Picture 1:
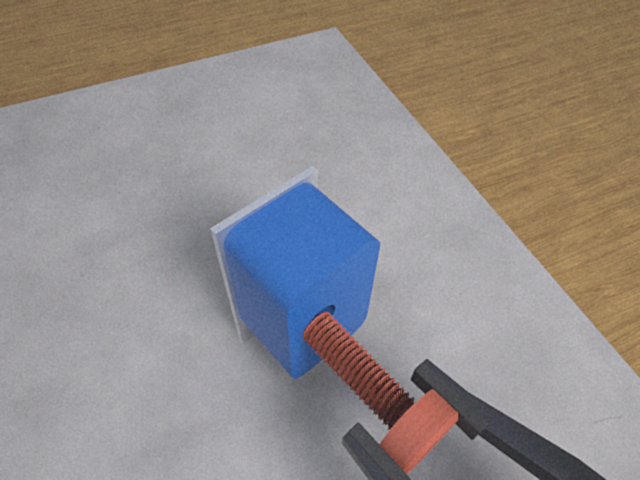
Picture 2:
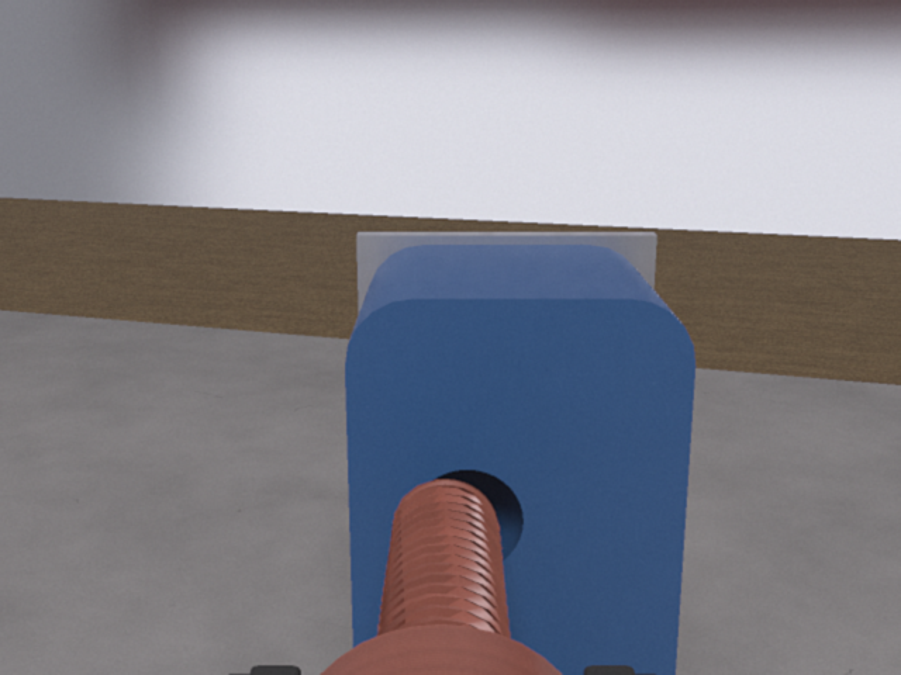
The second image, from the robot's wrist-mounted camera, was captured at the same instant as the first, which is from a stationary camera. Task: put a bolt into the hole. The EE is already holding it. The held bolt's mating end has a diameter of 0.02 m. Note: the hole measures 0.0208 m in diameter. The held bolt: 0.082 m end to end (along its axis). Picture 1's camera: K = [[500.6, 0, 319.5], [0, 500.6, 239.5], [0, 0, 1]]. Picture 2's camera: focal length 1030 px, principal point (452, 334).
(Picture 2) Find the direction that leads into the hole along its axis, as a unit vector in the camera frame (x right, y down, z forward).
[0.00, -0.26, 0.96]

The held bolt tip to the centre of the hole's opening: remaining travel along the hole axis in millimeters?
0.2 mm

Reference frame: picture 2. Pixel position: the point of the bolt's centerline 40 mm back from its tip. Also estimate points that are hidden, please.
(443, 648)

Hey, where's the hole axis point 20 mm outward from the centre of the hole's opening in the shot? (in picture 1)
(346, 345)

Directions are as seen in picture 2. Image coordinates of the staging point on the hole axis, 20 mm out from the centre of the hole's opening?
(468, 575)

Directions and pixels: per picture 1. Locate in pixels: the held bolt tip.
(315, 325)

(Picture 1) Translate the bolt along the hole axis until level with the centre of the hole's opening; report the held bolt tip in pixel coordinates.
(315, 324)

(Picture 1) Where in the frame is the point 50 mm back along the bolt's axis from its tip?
(383, 395)

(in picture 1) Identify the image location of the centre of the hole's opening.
(320, 319)

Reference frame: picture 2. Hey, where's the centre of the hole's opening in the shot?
(466, 521)

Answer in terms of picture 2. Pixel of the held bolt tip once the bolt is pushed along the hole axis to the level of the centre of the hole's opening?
(445, 526)

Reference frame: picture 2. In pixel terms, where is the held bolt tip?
(445, 526)

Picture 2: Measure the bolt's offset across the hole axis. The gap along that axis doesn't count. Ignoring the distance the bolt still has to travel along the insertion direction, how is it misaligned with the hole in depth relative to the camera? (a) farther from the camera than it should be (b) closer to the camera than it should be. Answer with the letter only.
a
